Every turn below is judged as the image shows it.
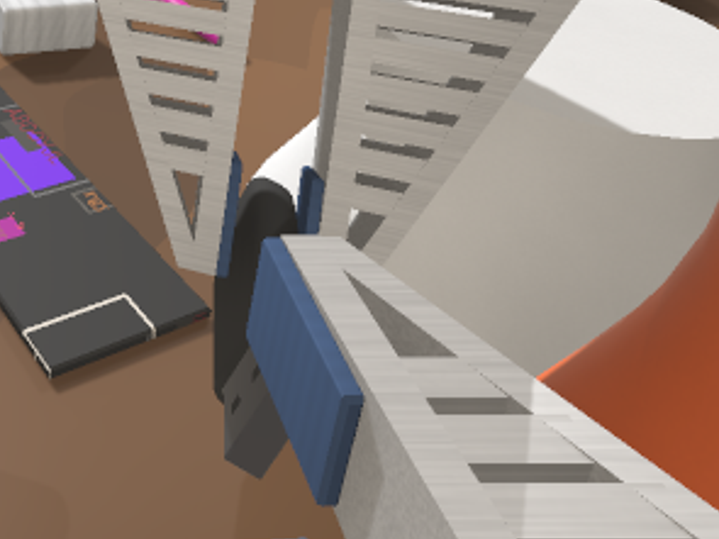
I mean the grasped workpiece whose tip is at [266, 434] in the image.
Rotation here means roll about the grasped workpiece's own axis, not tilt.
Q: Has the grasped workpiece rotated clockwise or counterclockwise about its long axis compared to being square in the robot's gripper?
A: Clockwise
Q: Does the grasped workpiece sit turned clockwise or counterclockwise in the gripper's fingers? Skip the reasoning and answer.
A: Clockwise
